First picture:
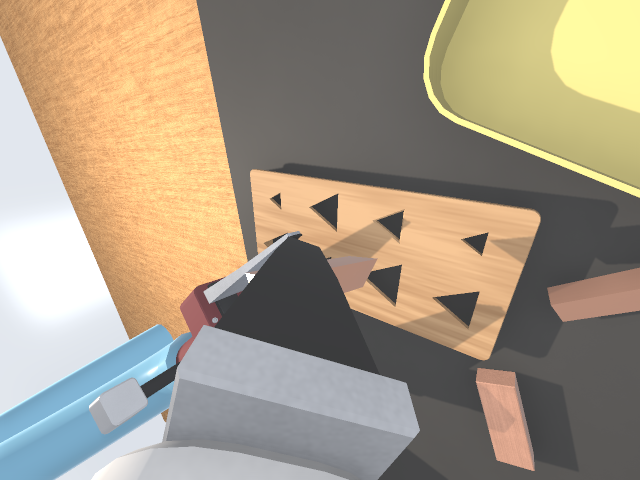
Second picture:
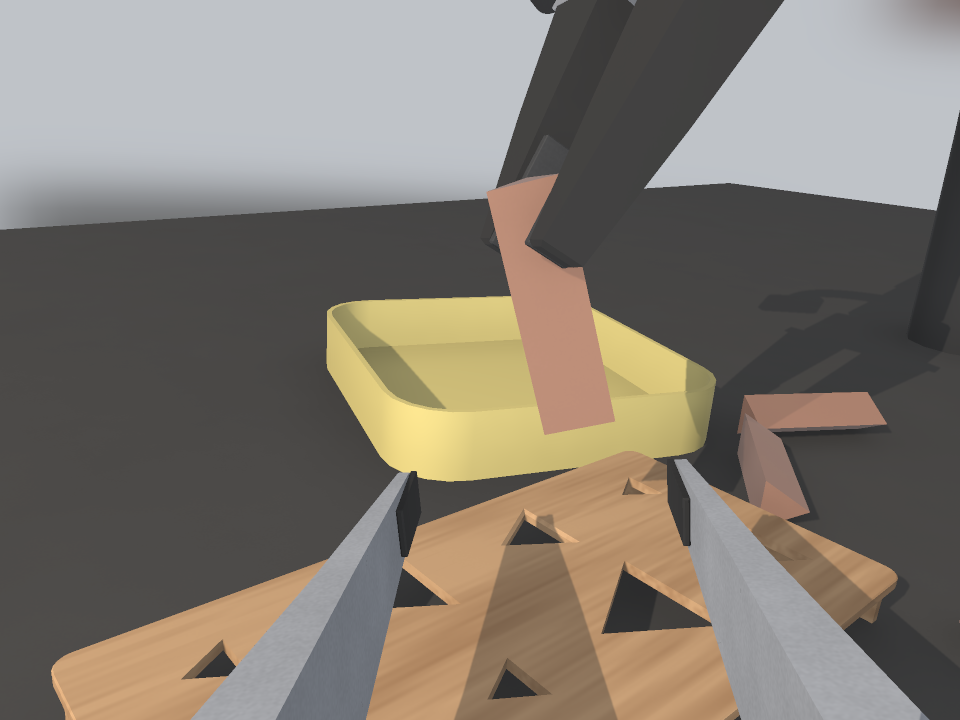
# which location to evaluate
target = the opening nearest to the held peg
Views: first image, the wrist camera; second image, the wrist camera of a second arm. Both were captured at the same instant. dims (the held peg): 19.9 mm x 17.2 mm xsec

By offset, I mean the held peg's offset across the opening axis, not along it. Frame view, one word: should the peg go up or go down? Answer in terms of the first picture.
up
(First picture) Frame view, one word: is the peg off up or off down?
down
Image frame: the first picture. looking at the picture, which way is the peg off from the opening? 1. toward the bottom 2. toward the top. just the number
1
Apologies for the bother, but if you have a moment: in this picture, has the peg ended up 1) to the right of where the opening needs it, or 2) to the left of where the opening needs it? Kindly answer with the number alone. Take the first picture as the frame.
2
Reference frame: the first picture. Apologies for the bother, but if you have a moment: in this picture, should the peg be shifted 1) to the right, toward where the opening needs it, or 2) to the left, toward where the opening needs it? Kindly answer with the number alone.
1
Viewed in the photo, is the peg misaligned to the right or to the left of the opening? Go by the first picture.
Left
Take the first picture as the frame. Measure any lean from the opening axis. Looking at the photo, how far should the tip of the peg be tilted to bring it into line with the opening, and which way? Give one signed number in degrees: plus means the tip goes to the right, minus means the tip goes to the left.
-11°
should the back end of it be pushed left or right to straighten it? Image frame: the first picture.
right
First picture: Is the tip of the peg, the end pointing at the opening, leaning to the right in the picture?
Yes
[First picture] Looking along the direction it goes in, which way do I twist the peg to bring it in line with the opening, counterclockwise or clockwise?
Twist it 16° counterclockwise.
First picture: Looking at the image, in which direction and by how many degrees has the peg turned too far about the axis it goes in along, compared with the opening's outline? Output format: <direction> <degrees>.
clockwise 16
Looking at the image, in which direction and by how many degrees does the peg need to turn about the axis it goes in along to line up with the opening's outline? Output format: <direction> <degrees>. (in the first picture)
counterclockwise 16
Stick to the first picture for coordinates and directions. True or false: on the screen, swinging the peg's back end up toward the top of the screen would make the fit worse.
True
